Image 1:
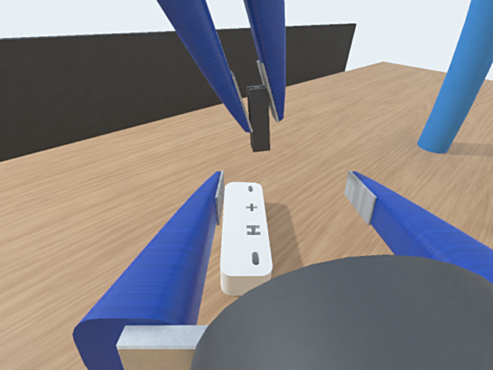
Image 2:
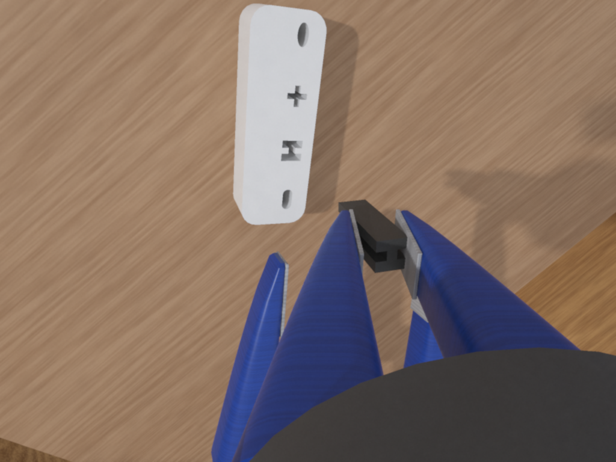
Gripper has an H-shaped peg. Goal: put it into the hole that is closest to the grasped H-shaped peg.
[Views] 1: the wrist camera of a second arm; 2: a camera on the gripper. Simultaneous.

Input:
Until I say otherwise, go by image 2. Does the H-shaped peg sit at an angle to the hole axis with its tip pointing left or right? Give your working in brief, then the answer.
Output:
Tip at (351, 214)
30 mm back along its center line: (378, 241)
If it were straight, that would be at (385, 248)
The difference has a component of 7.1 px left
At about 2.43 px/mm, that's 7.1 / 2.43 = 2.9 mm
Its rear end leans asin(2.9 / 30) = 6° that way, so its tip points right
Final answer: Right
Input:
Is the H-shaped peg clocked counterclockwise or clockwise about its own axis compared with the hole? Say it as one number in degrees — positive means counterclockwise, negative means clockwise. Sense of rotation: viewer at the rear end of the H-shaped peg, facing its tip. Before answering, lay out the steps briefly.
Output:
Across its tip, its midline runs from (338, 215) to (364, 212)
Matched to the hole, that would run from (338, 214) to (364, 214)
So it's rolled about 6° counterclockwise
Final answer: +6
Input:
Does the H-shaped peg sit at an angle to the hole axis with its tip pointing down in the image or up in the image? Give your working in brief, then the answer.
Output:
Tip at (351, 214)
30 mm back along its center line: (378, 241)
If it were straight, that would be at (385, 248)
The difference has a component of 7.9 px up in the image
At about 2.29 px/mm, that's 7.9 / 2.29 = 3.4 mm
Its rear end leans asin(3.4 / 30) = 7° that way, so its tip points down in the image
Final answer: Down
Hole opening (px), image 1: (253, 230)
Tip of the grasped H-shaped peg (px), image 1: (260, 148)
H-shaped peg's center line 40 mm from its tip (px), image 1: (257, 89)
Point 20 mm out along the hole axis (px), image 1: (254, 213)
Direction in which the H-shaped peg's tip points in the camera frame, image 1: [0.07, 0.86, 0.50]
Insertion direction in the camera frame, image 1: [-0.04, 0.81, 0.59]
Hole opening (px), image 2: (291, 150)
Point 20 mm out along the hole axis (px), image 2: (303, 162)
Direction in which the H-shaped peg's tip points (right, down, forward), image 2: [-0.25, -0.38, 0.89]
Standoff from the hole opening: 84.0 mm
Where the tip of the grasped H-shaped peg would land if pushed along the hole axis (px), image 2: (291, 152)
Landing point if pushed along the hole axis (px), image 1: (253, 230)
